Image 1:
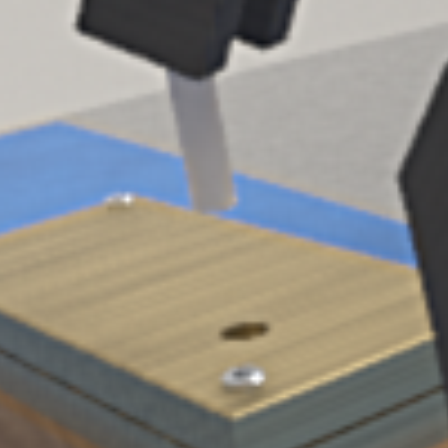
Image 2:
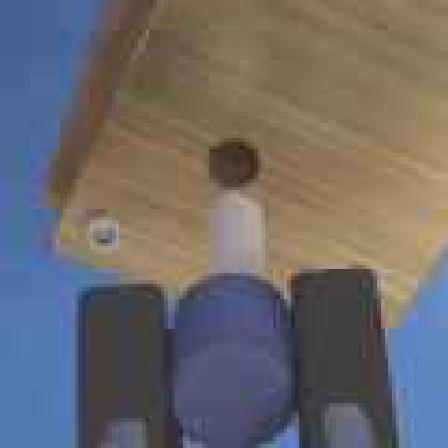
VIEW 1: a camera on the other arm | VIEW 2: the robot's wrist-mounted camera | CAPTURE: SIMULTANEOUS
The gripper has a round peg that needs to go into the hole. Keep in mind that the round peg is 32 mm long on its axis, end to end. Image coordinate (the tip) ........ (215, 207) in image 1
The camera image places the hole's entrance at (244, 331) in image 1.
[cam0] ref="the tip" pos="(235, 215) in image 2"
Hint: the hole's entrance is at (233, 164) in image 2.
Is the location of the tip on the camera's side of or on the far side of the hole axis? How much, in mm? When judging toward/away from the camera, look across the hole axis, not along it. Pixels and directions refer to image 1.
far side, 0.9 mm
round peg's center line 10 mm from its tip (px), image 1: (199, 123)
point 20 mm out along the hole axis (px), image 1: (220, 167)
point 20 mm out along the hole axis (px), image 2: (235, 253)
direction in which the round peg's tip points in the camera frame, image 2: [-0.03, -0.60, 0.80]
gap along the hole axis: 15.2 mm
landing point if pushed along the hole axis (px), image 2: (234, 151)
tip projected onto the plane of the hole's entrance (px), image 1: (233, 330)
